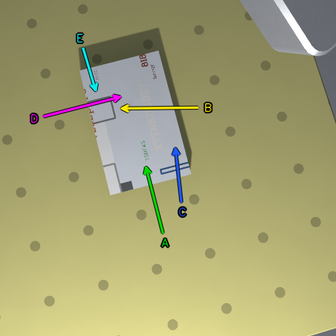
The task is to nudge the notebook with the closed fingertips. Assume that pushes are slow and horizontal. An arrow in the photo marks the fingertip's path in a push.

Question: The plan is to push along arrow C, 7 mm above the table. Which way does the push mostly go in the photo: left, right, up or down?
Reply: up

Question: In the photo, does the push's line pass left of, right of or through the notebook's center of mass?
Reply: Right of it

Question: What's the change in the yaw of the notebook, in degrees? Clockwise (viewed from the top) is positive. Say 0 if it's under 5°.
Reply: -13
